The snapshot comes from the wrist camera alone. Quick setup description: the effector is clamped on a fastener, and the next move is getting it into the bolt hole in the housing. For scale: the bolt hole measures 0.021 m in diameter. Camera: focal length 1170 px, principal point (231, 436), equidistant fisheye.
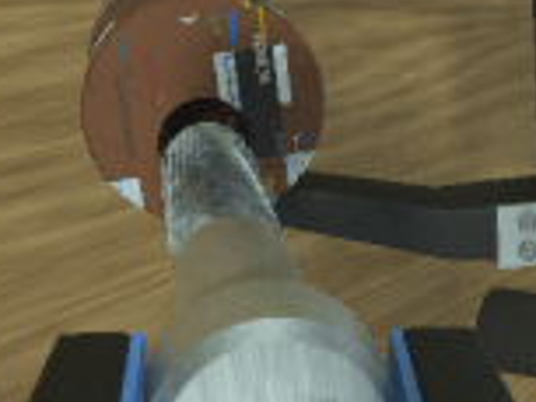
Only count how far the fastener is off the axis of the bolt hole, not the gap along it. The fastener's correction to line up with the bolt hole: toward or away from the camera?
Toward
